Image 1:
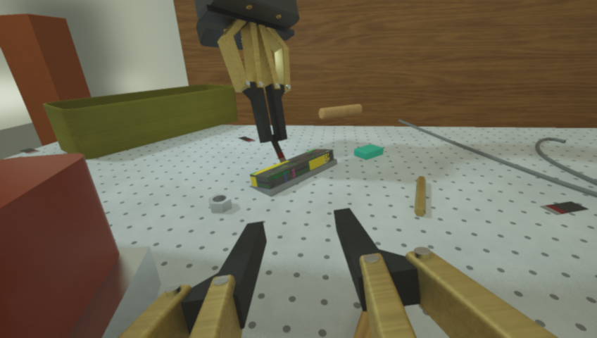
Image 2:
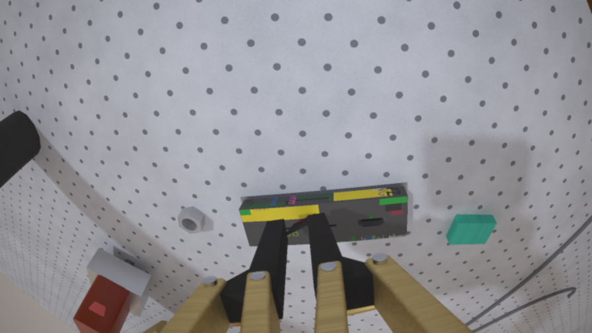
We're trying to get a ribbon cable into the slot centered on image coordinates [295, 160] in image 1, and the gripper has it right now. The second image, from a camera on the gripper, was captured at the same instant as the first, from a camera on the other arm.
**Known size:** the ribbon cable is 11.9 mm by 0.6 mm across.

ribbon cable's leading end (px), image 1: (283, 161)
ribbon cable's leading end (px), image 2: (305, 218)
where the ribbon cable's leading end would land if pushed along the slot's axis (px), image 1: (283, 163)
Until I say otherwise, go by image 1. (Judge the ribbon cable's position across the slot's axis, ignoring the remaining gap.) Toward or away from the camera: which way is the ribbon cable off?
Toward the camera
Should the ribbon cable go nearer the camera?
No
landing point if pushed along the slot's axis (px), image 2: (305, 216)
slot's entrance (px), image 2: (324, 226)
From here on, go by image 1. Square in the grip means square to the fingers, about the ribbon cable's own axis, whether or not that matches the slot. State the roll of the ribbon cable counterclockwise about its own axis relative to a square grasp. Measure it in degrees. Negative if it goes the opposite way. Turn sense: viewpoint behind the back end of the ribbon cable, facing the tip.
17
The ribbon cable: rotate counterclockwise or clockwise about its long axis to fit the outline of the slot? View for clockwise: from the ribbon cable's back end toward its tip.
clockwise
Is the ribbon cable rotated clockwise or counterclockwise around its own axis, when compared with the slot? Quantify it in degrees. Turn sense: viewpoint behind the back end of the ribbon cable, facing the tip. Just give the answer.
counterclockwise, 20°
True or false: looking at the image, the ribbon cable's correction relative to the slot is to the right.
True
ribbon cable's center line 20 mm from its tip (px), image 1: (275, 143)
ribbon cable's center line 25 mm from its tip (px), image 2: (297, 228)
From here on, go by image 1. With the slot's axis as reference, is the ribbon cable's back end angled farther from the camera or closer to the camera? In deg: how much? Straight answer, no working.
farther, 17°
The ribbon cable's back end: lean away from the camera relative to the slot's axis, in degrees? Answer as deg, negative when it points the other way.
17
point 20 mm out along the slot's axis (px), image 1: (292, 141)
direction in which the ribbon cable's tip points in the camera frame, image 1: [0.41, 0.91, -0.02]
